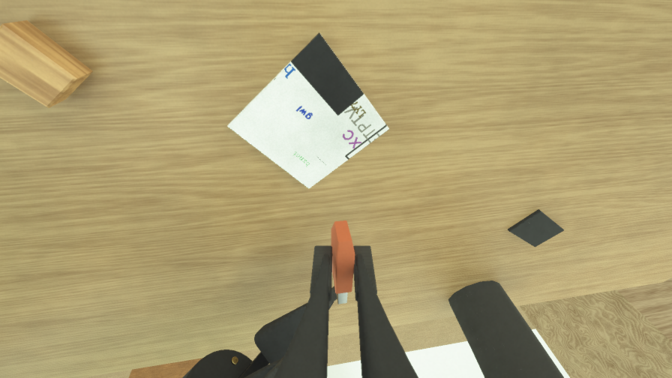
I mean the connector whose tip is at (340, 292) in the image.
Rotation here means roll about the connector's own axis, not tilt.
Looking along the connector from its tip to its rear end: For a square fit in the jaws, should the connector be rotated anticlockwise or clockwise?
anticlockwise

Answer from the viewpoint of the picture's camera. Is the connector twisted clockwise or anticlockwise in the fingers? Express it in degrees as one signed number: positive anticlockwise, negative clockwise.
9

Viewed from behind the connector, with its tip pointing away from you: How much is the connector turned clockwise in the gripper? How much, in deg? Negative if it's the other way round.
-9
